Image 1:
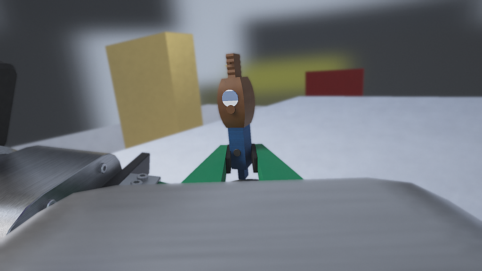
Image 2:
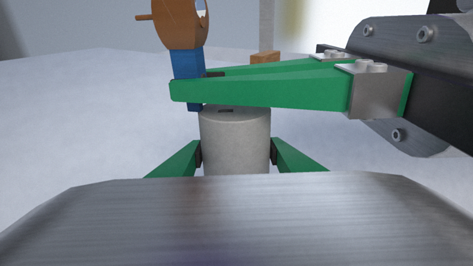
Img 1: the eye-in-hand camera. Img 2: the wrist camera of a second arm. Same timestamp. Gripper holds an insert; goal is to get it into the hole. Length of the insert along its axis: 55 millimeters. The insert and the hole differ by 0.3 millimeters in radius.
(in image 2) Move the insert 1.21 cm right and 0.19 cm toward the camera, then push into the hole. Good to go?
Not yet. Swing the insert's back end 2.3° right and 2.8° away from the camera, pivoting on its tip. Roll it 19.7° counterclockwise, as seen from its back end. Then make that move, and guide it straight in.
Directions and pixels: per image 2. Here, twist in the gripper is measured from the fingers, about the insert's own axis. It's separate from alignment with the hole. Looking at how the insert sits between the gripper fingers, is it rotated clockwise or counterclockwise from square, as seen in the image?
Clockwise
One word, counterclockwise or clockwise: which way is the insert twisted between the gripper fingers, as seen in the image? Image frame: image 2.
clockwise
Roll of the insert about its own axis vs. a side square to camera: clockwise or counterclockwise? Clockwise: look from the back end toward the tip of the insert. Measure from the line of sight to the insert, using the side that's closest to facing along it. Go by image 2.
Clockwise
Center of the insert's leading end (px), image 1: (243, 177)
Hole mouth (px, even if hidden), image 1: (242, 190)
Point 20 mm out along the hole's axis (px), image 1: (241, 144)
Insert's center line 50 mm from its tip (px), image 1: (234, 66)
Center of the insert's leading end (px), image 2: (195, 110)
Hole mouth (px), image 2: (225, 110)
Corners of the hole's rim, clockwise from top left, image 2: (218, 109), (233, 108), (233, 111), (217, 112)
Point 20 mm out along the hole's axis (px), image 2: (223, 60)
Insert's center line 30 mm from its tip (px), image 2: (183, 32)
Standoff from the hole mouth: 0.03 cm
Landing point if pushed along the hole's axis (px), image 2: (195, 111)
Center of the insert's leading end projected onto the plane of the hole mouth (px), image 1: (243, 177)
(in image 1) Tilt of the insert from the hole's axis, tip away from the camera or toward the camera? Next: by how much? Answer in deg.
Toward, 2.0°
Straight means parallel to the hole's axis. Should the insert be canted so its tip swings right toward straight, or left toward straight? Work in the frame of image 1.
Left
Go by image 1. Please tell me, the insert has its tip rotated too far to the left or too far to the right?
Too far to the right.
